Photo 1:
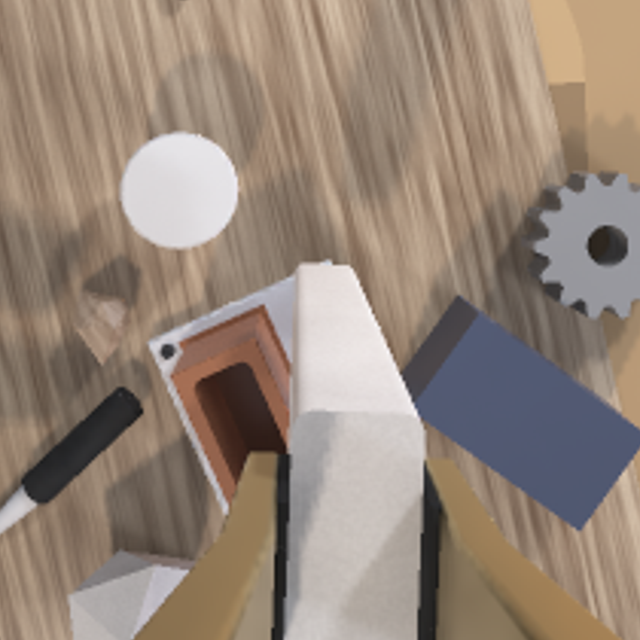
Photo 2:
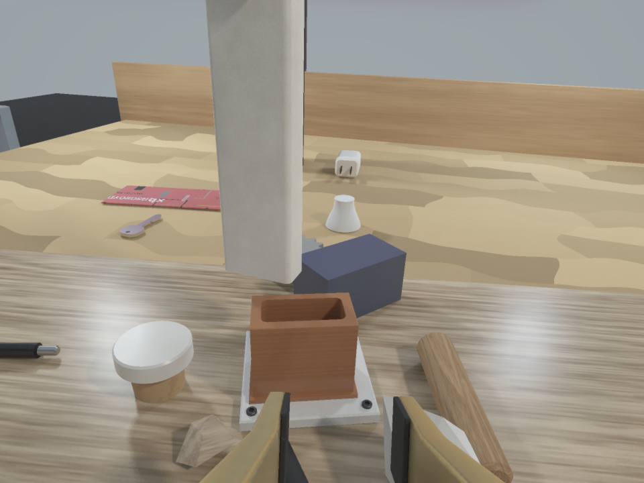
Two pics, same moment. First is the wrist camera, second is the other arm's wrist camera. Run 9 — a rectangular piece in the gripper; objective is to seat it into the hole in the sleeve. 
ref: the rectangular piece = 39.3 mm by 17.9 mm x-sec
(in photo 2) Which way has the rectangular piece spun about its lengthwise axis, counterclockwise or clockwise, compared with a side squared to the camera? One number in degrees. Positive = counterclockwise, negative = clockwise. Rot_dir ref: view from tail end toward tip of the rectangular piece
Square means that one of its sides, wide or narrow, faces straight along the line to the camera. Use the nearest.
-28
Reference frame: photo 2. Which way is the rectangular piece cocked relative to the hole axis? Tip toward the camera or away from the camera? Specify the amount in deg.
0°
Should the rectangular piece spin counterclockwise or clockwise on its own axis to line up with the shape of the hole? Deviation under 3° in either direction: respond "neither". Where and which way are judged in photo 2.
Counterclockwise
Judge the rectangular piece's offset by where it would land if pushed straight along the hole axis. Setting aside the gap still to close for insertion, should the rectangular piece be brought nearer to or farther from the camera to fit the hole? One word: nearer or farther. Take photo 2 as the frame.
nearer
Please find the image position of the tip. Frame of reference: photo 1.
[322, 330]
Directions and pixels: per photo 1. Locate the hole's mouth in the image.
[246, 431]
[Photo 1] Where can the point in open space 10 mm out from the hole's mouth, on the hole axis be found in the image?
[244, 442]
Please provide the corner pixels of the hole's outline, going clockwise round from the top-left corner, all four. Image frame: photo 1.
[190, 383], [247, 358], [301, 479], [244, 505]
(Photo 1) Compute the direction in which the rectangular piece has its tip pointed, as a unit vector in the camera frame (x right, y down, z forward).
[-0.02, 0.00, 1.00]
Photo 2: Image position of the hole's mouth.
[302, 309]
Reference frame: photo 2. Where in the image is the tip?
[263, 269]
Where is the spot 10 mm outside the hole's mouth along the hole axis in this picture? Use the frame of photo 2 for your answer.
[302, 291]
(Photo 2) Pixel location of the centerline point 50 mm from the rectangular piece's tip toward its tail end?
[260, 180]
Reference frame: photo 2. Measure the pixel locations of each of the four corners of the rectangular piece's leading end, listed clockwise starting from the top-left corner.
[223, 270], [239, 256], [303, 269], [289, 284]
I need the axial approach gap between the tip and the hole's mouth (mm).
3.8 mm
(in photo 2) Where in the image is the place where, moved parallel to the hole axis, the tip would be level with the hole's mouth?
[263, 275]
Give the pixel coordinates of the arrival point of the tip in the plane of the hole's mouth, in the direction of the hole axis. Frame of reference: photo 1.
[321, 327]
